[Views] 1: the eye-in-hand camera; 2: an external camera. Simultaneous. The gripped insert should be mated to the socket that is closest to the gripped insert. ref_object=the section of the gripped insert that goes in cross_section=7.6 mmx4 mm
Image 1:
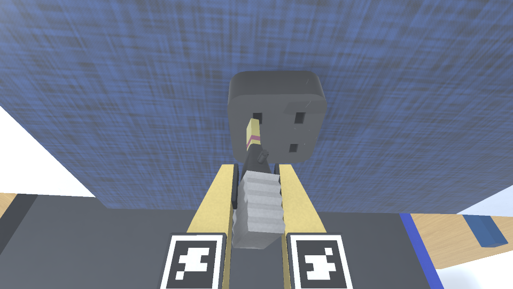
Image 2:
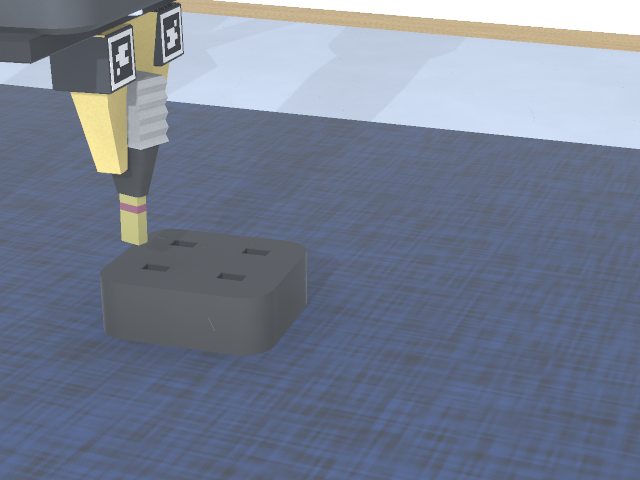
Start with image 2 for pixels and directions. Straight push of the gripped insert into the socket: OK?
Not yet. Twist the gripped insert 18 deg counterclockwise, as seen from its back end. Move the gripped insert 6.5 mm right. Then guide it straight in.
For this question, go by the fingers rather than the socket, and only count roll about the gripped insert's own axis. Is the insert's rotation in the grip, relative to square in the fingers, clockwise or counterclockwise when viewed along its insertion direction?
Clockwise
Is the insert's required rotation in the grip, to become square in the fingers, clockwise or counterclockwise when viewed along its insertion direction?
Counterclockwise
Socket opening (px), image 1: (257, 118)
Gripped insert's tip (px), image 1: (252, 123)
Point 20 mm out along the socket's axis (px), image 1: (258, 148)
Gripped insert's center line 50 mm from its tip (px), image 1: (256, 227)
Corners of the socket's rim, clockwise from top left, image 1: (253, 113), (262, 113), (261, 124), (253, 124)
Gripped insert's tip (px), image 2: (134, 241)
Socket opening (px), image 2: (156, 267)
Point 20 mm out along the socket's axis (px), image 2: (153, 209)
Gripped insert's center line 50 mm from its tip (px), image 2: (128, 88)
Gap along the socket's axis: 9.4 mm
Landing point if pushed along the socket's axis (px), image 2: (136, 268)
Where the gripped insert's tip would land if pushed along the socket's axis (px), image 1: (252, 110)
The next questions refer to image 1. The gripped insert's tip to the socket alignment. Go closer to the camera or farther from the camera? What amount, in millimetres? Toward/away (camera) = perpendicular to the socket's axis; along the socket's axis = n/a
Farther, 5.9 mm
